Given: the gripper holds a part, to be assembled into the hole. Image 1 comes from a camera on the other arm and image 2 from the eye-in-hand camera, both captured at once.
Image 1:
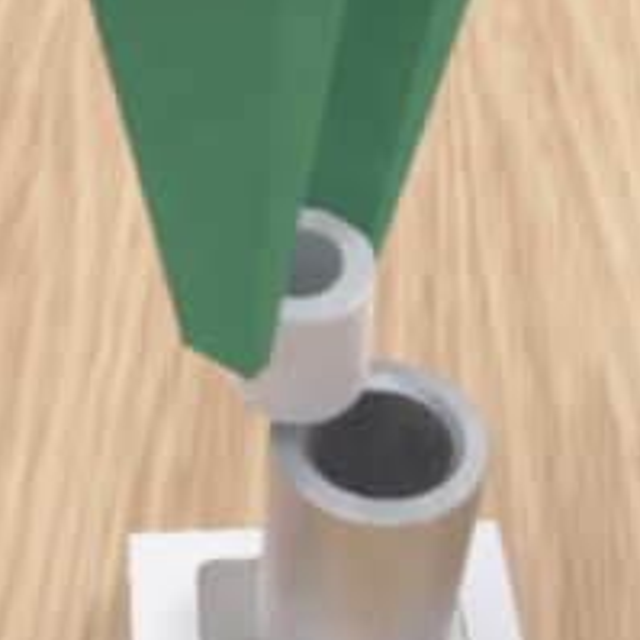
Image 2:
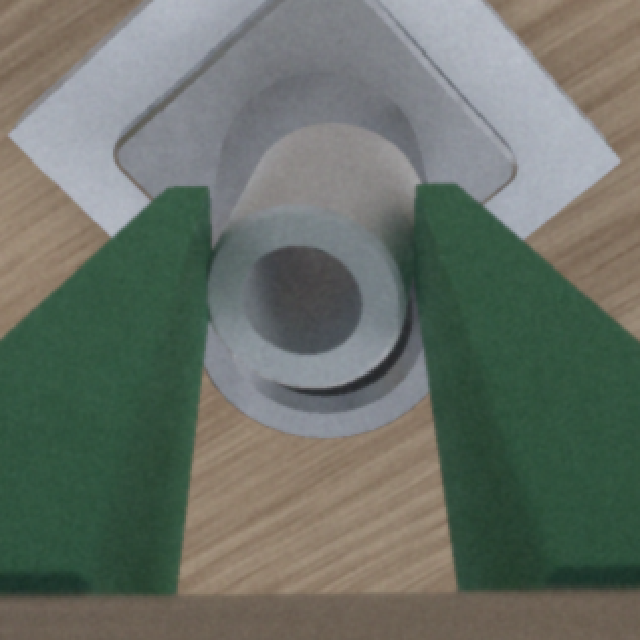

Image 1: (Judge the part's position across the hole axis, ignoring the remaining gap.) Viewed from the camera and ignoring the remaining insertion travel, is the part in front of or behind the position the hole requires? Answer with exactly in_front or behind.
behind
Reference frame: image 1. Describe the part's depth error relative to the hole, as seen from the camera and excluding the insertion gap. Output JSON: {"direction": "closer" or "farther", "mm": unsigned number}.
{"direction": "farther", "mm": 8}
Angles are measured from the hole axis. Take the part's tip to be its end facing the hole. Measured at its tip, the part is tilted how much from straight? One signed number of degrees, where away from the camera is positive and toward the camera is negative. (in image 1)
+9.9°
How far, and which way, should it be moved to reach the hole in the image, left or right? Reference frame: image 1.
12 mm right
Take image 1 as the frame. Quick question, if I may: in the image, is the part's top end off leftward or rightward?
It is off 1.9° leftward.
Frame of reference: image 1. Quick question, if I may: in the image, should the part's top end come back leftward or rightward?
It should come back 1.9° rightward.
